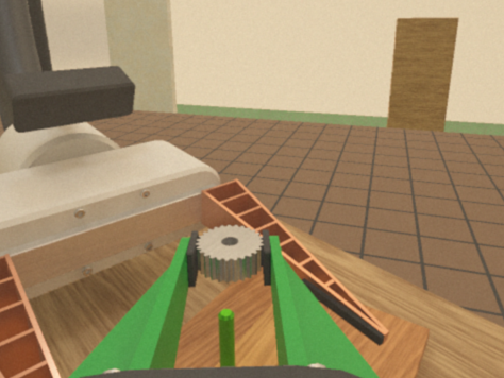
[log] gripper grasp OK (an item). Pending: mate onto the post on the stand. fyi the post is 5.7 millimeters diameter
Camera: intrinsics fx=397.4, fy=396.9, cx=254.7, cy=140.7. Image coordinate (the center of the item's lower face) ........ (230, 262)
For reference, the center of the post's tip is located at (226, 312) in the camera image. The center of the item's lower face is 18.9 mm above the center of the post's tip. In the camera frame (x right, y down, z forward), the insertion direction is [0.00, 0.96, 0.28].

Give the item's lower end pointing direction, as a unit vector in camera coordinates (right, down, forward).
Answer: [0.00, 0.96, 0.28]

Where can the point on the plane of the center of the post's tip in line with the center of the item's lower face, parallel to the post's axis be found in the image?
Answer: (231, 309)

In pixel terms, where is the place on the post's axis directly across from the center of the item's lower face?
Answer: (224, 265)
